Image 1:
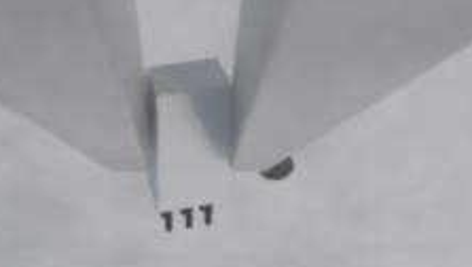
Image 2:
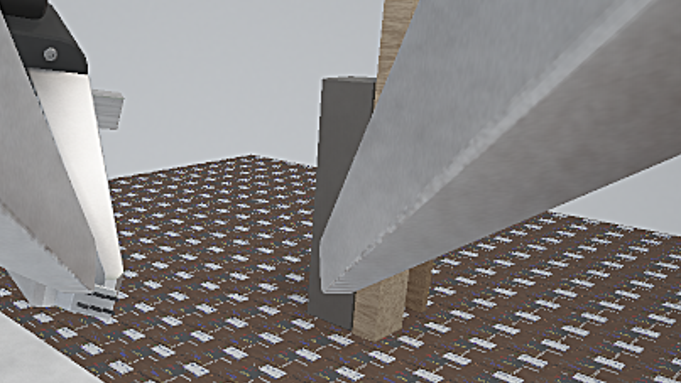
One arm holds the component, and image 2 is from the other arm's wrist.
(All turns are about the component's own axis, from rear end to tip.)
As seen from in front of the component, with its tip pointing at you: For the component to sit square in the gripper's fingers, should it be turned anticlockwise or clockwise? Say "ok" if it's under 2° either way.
anticlockwise

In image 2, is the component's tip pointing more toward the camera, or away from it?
toward

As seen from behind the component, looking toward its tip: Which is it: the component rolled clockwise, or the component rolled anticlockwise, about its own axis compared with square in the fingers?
anticlockwise
